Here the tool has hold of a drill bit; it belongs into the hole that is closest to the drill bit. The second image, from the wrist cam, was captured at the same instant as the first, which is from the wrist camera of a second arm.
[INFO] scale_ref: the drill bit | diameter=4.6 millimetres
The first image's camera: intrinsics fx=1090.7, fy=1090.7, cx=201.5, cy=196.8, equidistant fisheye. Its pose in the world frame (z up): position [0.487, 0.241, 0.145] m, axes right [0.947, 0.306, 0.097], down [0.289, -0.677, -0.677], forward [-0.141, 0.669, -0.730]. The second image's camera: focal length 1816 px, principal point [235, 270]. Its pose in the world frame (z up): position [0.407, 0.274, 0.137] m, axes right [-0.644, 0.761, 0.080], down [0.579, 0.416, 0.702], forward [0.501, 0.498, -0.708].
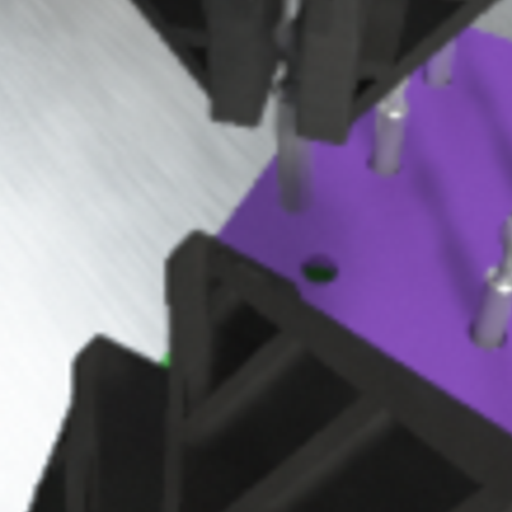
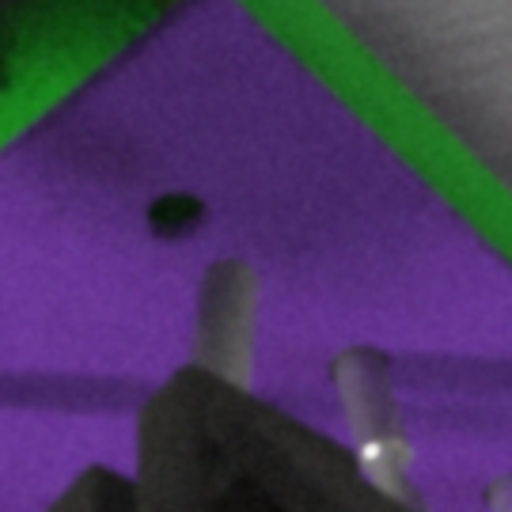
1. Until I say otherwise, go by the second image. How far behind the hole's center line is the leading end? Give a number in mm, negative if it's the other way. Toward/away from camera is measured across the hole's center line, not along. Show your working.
The second image: leading end at [229, 281], hole at [176, 218]
The first image: leading end at [295, 201], hole at [319, 269]
Let g be the gap along the axis, d the offset away from the second image's camera, and s the offset to the right in the second image
s ≈ 3.0 mm
In the second image it looks 5.6 mm out along the axis: 0.64 g + 0.77 d - 0.01 s = 5.6
In the first image it looks -4.3 mm across the axis (right is positive): 0.76 d - 0.65 s = -4.3
Solving: g = 12.5 mm, d = -3.1 mm
Answer: -3.1

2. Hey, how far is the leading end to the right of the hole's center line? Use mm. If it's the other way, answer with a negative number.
3.0

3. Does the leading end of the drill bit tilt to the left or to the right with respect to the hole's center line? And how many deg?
11° right

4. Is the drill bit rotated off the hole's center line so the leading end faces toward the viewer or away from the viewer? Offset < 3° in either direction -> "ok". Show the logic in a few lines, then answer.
Leading end at [229, 281]
10 mm back along its center line: [221, 351]
If it were straight, that would be at [252, 369]
The difference has a component of 21.1 px toward the viewer
At about 9.84 px/mm, that's 21.1 / 9.84 = 2.1 mm
Its rear end leans asin(2.1 / 10) = 12° that way, so its leading end points away from the viewer
Answer: away

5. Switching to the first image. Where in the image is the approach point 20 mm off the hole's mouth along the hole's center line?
[331, 166]

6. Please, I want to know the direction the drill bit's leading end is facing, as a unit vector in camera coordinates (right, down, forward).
[0.09, 0.50, 0.86]

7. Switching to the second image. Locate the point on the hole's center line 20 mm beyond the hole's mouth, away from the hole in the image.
[213, 384]

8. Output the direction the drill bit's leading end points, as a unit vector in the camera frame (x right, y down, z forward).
[0.06, -0.50, 0.86]

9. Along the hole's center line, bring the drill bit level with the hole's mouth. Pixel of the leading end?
[205, 182]

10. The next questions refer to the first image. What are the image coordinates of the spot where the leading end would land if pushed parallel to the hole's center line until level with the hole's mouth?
[290, 264]

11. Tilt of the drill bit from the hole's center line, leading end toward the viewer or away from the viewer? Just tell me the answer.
away

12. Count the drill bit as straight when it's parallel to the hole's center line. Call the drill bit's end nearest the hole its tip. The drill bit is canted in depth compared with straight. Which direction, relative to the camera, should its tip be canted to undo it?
Toward the camera
